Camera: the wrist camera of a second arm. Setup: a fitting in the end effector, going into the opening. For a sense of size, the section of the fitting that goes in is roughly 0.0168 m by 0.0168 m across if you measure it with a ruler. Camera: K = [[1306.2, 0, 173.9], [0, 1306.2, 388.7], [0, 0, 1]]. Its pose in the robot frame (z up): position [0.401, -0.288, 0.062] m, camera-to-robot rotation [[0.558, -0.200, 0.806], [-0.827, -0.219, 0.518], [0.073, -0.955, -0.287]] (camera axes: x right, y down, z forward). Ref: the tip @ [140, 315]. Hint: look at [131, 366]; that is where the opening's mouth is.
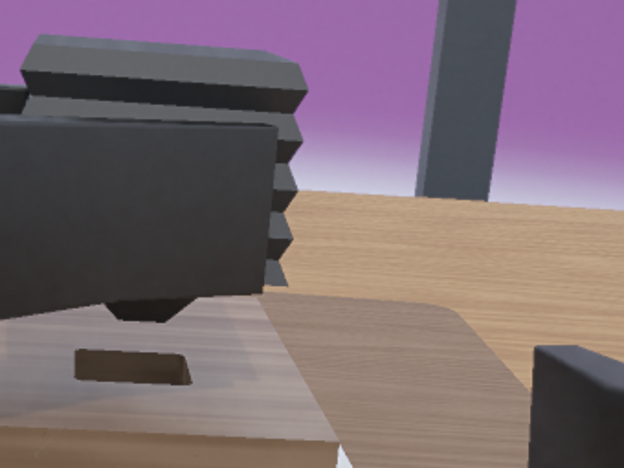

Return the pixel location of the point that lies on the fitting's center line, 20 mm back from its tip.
[150, 180]

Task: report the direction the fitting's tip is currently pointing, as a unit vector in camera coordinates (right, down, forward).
[-0.07, 0.95, 0.29]

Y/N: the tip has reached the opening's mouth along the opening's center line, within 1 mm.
No

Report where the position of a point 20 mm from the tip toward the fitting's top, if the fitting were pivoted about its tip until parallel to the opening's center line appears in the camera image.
[149, 180]

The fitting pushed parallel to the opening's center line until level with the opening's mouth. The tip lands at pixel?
[136, 372]

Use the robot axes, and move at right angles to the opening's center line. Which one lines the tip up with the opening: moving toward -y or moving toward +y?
+y

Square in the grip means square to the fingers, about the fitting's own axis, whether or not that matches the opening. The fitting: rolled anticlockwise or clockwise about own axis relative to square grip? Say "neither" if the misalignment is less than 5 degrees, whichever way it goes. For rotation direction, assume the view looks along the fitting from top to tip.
Clockwise

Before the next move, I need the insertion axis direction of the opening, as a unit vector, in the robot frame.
[0.00, 0.00, -1.00]

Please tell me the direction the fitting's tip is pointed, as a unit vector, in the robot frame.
[0.00, 0.00, -1.00]

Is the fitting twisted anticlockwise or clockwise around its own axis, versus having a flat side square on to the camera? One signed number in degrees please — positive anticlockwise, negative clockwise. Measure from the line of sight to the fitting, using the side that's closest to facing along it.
+4

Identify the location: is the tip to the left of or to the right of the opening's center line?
Right

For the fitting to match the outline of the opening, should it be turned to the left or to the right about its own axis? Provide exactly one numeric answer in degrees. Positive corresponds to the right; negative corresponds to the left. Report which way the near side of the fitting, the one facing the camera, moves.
0

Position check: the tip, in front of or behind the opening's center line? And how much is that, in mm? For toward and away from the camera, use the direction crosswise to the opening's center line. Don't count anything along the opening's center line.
In front, 3 mm

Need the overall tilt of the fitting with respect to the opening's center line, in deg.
0 degrees
